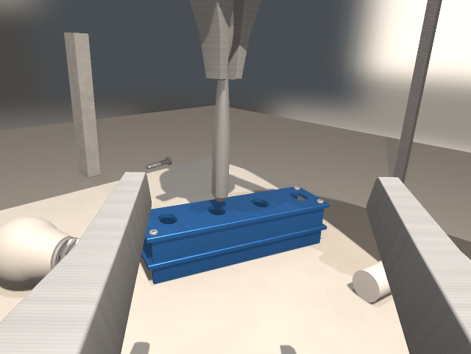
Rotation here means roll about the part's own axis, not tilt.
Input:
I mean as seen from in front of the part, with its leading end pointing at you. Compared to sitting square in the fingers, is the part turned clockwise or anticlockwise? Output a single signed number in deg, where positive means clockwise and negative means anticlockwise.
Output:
-26
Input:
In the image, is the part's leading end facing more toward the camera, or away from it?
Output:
away
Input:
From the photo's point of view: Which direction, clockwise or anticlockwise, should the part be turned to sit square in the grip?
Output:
anticlockwise
